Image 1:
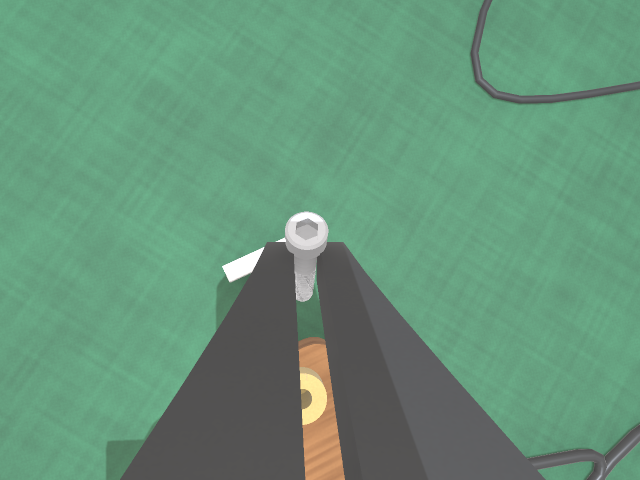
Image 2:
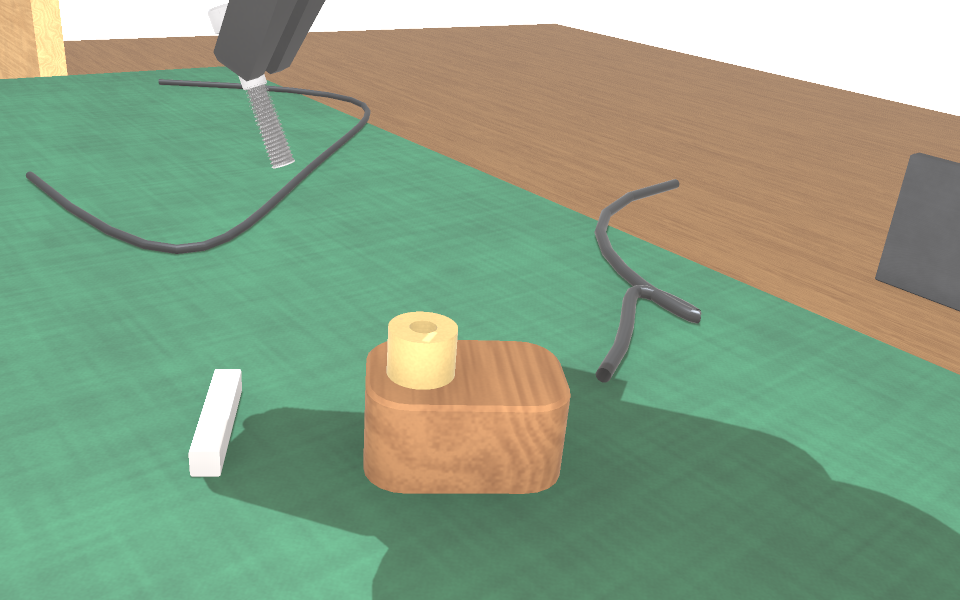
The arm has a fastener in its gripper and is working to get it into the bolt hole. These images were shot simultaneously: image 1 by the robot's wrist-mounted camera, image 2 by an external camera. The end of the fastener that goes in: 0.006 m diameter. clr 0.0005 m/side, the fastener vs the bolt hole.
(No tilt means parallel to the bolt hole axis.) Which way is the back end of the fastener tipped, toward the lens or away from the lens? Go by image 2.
Away from the lens
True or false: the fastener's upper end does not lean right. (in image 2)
true
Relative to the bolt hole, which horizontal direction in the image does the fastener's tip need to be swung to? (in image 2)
Left
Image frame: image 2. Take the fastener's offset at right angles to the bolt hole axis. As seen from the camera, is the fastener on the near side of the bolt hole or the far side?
far
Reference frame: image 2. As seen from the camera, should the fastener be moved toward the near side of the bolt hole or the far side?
near
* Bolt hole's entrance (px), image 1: (302, 399)
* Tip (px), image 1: (302, 292)
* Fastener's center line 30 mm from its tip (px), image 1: (305, 246)
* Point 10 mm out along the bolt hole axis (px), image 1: (303, 406)
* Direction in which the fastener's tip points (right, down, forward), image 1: [-0.07, 0.46, 0.88]
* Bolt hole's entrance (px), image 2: (423, 326)
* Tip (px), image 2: (283, 164)
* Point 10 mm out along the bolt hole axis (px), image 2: (425, 290)
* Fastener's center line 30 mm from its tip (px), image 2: (239, 41)
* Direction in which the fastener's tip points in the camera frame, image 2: [0.27, 0.91, 0.31]
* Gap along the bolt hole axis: 36.1 mm
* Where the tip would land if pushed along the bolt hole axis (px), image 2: (286, 298)
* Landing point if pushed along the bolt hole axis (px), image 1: (298, 290)
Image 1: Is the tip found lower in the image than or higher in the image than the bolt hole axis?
Higher
